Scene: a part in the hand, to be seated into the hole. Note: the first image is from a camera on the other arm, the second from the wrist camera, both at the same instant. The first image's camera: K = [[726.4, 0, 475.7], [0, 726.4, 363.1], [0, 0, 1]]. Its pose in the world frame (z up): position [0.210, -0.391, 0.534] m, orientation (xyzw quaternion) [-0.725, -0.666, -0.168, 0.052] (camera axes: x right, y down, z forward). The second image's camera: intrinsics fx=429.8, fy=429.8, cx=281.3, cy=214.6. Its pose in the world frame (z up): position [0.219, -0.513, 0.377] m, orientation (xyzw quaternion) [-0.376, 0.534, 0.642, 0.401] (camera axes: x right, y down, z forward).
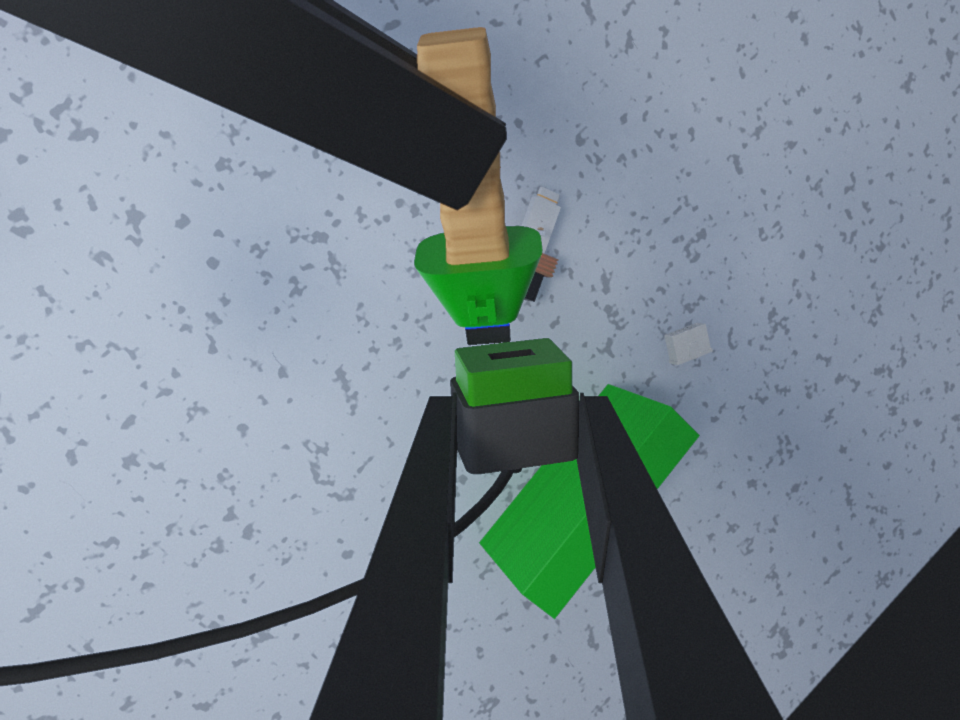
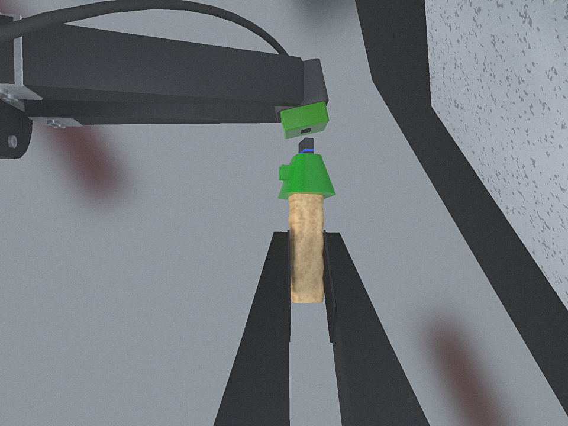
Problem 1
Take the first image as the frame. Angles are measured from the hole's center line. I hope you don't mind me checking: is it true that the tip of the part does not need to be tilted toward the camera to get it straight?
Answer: No

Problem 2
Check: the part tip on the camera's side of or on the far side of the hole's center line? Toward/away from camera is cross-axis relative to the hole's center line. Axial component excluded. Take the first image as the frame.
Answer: camera's side

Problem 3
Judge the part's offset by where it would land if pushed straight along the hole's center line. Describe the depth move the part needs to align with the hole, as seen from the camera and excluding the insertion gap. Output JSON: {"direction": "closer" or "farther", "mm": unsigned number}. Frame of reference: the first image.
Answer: {"direction": "farther", "mm": 2.4}

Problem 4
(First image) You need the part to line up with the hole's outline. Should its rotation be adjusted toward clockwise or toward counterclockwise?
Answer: It should be adjusted toward counterclockwise.

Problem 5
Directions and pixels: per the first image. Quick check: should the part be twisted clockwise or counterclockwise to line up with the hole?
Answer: counterclockwise

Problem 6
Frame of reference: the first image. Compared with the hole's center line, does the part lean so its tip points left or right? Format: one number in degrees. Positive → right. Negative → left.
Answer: +4

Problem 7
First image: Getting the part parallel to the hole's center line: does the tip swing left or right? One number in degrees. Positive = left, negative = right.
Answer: +4

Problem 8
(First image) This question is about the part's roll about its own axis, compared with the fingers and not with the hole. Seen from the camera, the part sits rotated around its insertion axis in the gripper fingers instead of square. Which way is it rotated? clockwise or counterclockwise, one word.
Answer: clockwise

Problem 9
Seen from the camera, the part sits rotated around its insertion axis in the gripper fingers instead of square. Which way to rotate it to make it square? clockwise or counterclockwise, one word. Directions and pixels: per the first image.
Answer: counterclockwise
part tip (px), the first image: (489, 339)
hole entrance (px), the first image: (511, 354)
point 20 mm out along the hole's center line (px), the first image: (508, 268)
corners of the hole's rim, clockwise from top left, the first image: (487, 353), (530, 348), (535, 354), (491, 359)
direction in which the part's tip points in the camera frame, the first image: [0.11, 0.81, 0.57]
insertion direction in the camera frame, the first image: [0.05, 0.93, 0.36]
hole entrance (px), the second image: (305, 130)
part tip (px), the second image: (305, 140)
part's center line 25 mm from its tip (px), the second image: (305, 202)
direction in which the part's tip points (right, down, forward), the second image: [0.01, -1.00, 0.08]
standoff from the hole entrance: 4.6 mm
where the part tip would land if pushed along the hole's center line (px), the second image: (303, 129)
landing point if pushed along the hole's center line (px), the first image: (490, 358)

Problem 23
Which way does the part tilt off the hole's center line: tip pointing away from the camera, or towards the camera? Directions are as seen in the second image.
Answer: away

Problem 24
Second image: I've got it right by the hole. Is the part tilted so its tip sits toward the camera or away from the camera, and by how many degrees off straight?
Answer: Tip away from the camera, 8°

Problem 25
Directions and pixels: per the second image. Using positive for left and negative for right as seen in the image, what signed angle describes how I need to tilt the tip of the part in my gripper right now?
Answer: 12°
